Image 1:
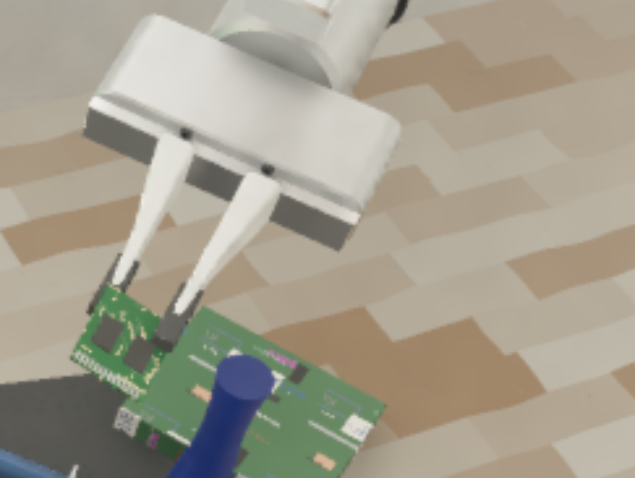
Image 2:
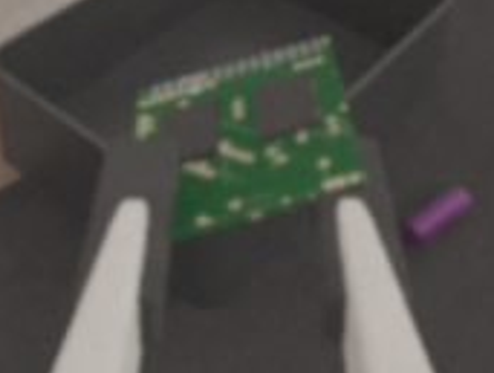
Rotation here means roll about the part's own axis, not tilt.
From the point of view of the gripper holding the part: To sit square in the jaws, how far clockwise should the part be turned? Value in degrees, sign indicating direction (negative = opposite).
17
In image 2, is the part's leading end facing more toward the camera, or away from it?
away
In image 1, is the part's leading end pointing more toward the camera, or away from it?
toward
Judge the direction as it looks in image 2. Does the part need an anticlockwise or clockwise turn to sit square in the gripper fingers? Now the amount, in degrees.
17 degrees clockwise
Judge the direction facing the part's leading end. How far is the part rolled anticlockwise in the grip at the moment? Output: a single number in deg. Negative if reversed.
-17
